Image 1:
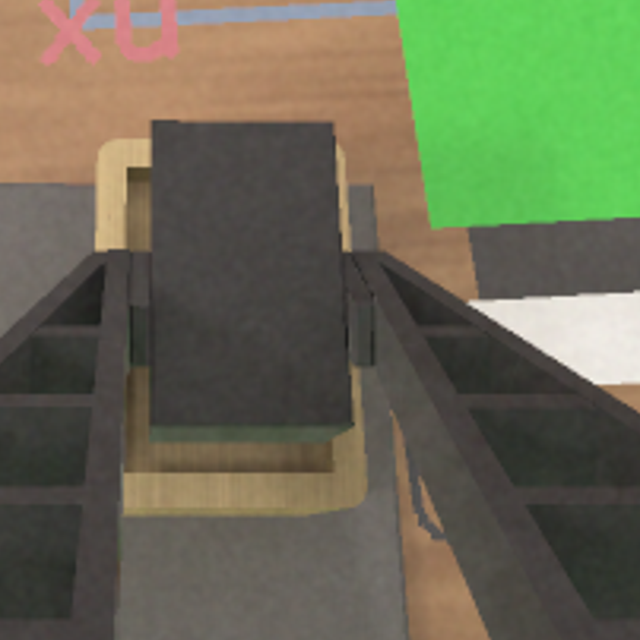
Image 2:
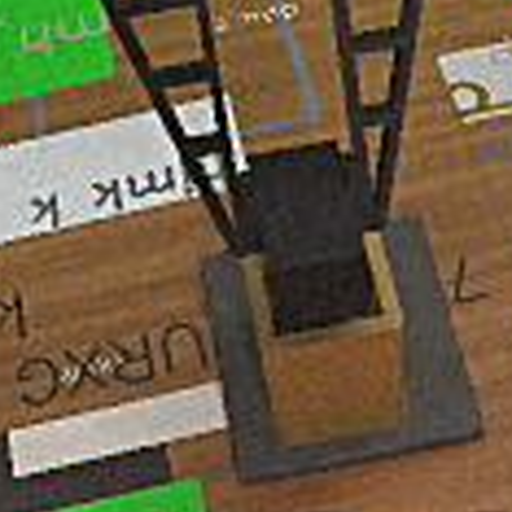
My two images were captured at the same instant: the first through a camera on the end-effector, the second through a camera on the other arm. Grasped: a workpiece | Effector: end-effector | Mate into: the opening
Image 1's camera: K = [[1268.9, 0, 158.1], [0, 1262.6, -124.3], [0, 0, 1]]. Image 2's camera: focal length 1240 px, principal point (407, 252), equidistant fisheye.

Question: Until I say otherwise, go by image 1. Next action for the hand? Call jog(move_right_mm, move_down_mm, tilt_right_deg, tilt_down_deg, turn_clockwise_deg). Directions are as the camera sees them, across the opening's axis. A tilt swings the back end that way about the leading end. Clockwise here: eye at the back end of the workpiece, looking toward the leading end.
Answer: jog(-1.1, 1.2, 0, 0, 0)
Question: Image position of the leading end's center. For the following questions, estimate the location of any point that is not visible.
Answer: (233, 301)
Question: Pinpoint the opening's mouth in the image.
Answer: (224, 312)
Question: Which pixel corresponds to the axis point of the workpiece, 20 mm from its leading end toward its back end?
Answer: (244, 272)
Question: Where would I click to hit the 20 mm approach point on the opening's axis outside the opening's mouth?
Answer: (234, 283)
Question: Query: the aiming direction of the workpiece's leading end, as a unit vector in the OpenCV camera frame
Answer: [-0.01, 0.47, 0.88]
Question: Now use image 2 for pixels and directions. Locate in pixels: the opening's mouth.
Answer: (314, 261)
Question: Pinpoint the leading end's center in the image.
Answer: (310, 266)
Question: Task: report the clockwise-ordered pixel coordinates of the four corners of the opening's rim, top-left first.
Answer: (249, 210), (351, 191), (384, 315), (274, 336)
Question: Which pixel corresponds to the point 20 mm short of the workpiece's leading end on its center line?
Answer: (304, 214)
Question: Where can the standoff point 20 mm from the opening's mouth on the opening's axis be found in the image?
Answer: (308, 209)
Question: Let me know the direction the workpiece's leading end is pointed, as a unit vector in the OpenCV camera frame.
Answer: [0.01, 0.59, 0.81]
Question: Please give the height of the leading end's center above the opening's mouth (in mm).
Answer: 0 mm
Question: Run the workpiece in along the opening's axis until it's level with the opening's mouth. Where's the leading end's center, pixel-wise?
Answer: (310, 266)
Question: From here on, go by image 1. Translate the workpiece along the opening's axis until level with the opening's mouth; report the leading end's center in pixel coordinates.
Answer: (233, 301)
